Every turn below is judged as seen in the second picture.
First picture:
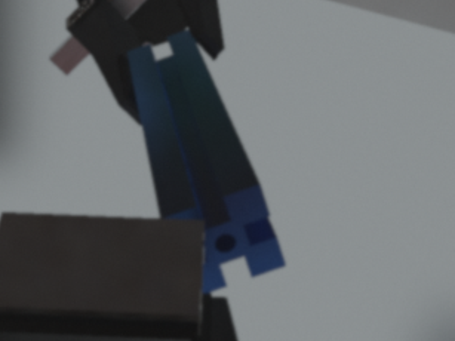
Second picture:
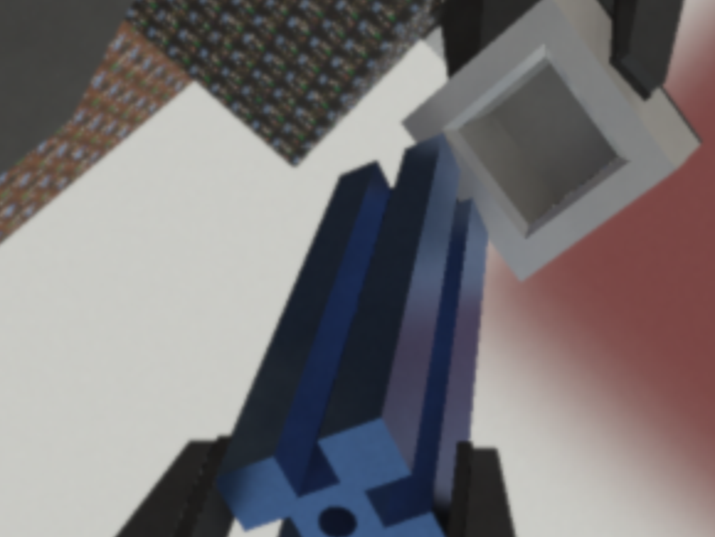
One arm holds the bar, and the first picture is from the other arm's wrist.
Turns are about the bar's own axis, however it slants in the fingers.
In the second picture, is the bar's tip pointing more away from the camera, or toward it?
Away

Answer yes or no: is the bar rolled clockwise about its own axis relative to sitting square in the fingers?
No
